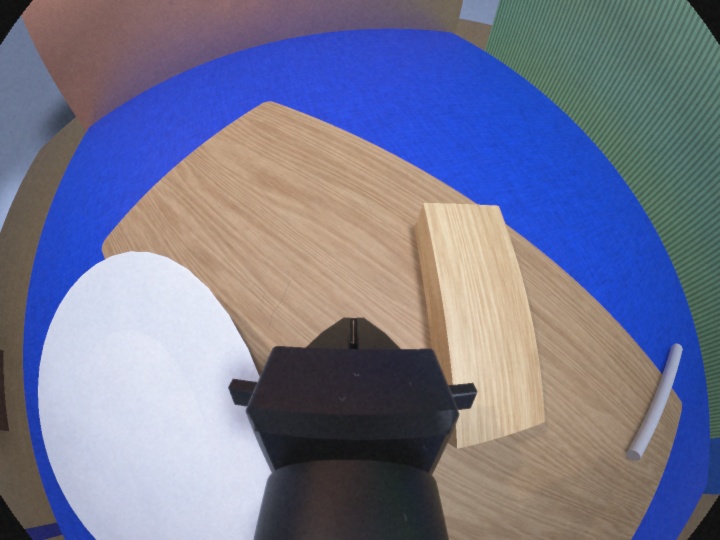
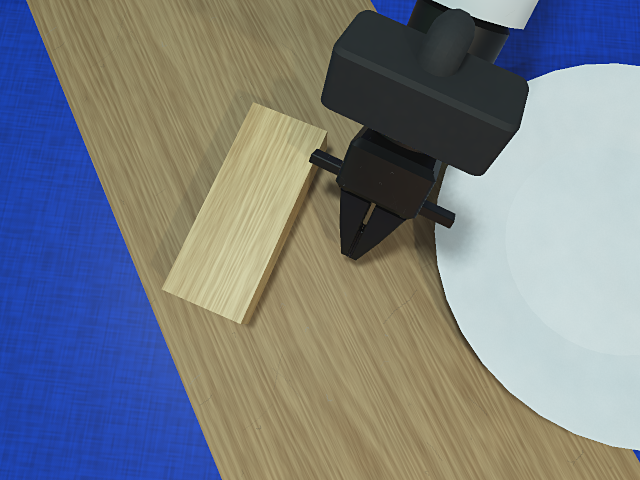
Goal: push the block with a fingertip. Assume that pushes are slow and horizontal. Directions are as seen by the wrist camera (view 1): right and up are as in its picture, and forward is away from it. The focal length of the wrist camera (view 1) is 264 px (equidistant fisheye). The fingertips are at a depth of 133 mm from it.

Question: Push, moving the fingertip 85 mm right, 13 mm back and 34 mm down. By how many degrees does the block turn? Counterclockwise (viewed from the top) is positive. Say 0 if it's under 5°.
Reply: 33

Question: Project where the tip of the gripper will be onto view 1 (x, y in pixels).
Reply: [508, 383]

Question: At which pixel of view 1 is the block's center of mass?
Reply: [479, 315]

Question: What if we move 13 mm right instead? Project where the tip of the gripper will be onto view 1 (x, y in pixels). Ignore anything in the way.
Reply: [379, 326]
